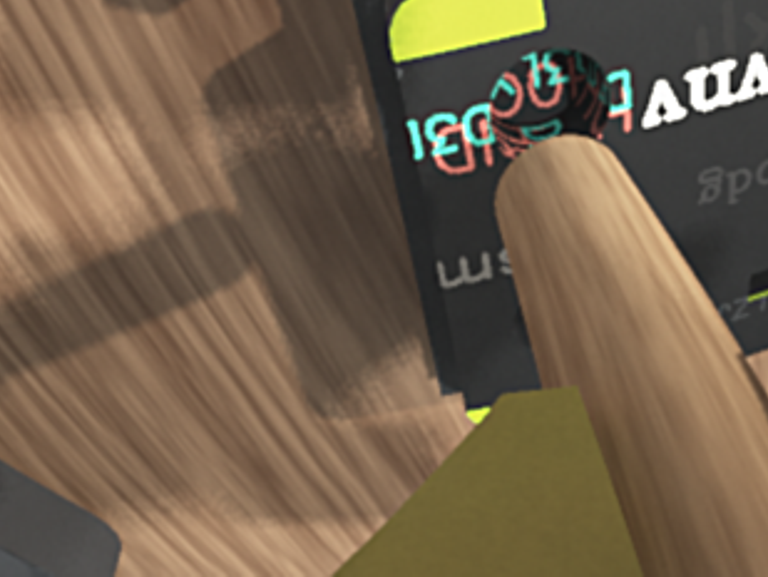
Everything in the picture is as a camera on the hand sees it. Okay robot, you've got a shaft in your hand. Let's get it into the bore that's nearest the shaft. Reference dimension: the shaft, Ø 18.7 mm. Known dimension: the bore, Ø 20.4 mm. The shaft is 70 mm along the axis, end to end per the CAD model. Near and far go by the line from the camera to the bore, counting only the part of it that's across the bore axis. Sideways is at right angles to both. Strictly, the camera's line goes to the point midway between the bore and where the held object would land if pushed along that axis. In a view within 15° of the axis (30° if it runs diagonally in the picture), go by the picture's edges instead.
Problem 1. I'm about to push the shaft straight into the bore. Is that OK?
Not yet. Tilt the shaft's back end 6° farther from the camera, pivoting on its leading end. Move the shaft 5 mm right and 3 mm closer to the camera. Then push it straight in.

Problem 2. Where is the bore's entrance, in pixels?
(551, 108)

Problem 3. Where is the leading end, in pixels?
(560, 197)

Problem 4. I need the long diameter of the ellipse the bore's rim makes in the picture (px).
130

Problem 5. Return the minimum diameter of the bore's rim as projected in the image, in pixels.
110

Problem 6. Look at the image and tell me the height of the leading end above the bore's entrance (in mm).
18

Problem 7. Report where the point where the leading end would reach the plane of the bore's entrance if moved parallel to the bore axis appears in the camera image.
(533, 137)
